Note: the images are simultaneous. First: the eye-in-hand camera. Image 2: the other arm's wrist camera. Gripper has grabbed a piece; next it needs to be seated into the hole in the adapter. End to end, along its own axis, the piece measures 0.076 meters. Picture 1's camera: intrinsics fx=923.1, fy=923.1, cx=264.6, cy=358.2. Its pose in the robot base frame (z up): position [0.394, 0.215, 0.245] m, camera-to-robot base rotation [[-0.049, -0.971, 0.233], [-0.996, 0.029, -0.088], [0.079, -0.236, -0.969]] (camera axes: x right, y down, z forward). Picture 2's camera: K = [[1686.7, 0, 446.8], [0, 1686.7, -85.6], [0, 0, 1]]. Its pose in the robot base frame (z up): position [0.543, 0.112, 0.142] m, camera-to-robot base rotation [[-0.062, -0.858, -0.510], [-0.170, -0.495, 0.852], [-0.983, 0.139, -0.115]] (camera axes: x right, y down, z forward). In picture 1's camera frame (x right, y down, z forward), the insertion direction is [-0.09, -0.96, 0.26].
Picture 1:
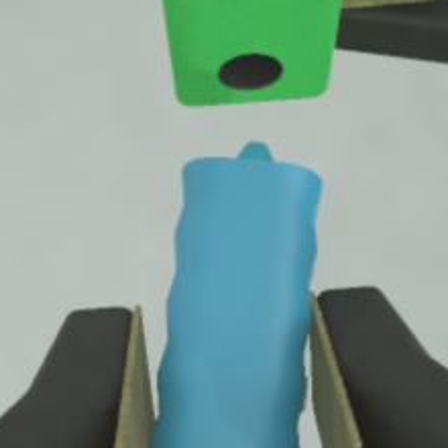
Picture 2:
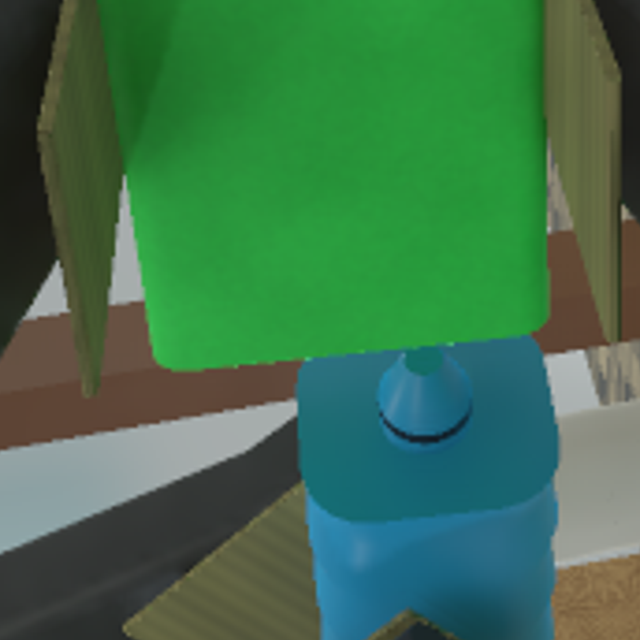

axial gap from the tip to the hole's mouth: 11.1 mm
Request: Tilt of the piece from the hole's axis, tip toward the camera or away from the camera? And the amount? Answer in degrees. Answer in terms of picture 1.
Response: away, 0.4 degrees
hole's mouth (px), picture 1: (250, 72)
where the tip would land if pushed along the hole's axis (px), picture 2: (416, 242)
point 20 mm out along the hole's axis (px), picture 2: (428, 446)
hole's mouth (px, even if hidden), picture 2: (416, 244)
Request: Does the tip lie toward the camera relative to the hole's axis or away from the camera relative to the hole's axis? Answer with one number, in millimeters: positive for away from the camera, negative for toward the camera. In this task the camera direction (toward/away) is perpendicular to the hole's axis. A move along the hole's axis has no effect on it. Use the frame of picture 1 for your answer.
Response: 0.0
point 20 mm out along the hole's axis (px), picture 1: (263, 208)
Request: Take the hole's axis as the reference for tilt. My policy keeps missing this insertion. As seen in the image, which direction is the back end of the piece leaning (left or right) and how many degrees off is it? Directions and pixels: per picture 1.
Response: Left, 10.2 degrees
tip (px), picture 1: (256, 146)
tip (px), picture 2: (423, 358)
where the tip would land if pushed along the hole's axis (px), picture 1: (249, 72)
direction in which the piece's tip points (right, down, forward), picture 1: [0.09, -0.96, 0.26]
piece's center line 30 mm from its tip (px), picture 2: (433, 573)
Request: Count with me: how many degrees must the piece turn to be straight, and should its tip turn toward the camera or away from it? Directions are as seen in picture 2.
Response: 10.2 degrees, away from the camera.
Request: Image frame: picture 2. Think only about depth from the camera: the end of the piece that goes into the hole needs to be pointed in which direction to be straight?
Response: Away from the camera
